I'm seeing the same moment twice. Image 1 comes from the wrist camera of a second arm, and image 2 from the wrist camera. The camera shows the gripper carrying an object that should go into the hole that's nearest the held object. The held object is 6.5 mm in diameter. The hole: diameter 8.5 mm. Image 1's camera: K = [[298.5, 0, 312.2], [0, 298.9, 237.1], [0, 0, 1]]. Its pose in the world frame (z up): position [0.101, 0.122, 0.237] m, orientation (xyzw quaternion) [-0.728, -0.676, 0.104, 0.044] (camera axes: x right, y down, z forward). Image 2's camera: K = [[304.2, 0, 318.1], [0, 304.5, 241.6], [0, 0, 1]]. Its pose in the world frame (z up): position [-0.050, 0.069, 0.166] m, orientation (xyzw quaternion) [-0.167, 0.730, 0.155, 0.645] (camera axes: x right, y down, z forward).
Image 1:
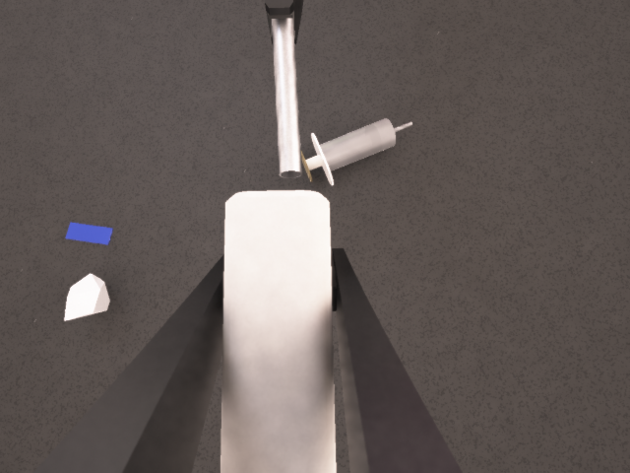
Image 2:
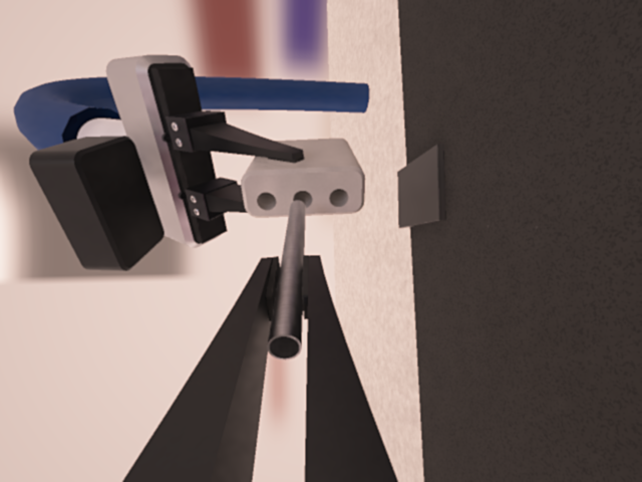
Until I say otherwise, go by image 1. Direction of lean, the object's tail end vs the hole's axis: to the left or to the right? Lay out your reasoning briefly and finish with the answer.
Tip at (290, 174)
30 mm back along its center line: (285, 76)
If it were straight, that would be at (289, 75)
The difference has a component of 4.5 px to the left
At about 3.41 px/mm, that's 4.5 / 3.41 = 1.3 mm
Its tail end leans asin(1.3 / 30) = 2° that way, so its tip points to the right
Answer: Left

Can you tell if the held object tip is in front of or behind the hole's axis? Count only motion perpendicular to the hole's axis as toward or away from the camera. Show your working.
Image 1: tip at (290, 174), hole at (295, 214)
Image 2: tip at (297, 207), hole at (302, 199)
Let g be the gap along the axis, d the offset away from image 1's camera, and s the offset to the right in image 1
s ≈ -1.1 mm
In image 1 it looks 11.3 mm out along the axis: 0.98 g - 0.2 d = 11.3
In image 2 it looks -1.8 mm across the axis (right is positive): 0.98 d + 0.18 s = -1.8
Solving: g = 11.2 mm, d = -1.6 mm
Answer: In front

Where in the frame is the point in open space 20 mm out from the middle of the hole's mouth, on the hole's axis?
(294, 147)

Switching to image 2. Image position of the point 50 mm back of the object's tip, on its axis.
(291, 276)

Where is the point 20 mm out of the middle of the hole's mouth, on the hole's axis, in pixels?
(301, 219)

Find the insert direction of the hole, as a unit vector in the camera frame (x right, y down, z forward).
[-0.03, -0.49, 0.87]

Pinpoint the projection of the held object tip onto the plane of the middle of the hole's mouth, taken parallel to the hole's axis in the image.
(298, 197)

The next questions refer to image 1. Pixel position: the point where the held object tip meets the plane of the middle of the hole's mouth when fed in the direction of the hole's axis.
(291, 213)

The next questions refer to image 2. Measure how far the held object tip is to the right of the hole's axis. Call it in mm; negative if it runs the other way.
-1.8

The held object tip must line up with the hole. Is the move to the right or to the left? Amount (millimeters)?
Right, 1.8 mm
